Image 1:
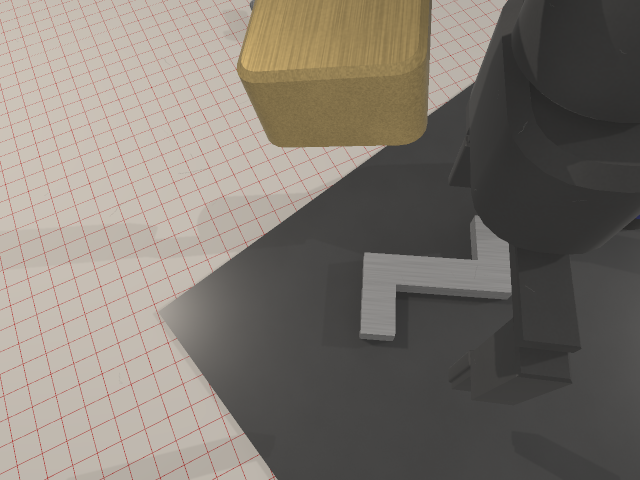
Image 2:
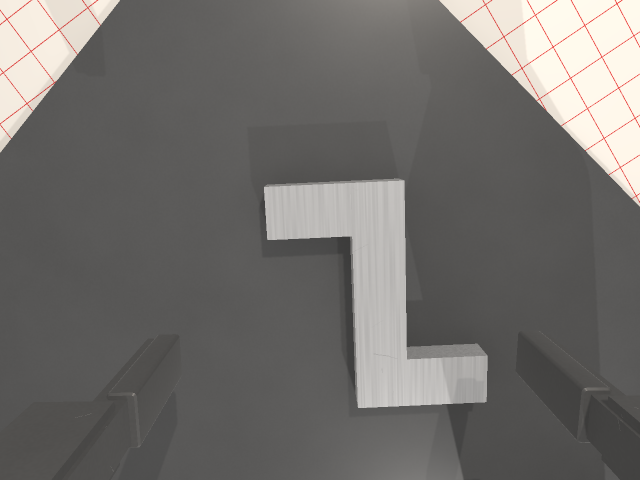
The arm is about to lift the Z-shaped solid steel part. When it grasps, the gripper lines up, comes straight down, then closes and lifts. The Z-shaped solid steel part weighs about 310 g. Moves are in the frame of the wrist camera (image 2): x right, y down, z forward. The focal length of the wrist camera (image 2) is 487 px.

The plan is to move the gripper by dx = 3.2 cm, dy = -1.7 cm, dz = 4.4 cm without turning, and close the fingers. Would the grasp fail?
No.

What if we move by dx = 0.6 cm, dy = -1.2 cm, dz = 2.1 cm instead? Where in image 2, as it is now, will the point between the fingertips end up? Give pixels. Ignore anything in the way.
[361, 306]

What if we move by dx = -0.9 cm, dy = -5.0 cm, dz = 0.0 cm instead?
[319, 195]
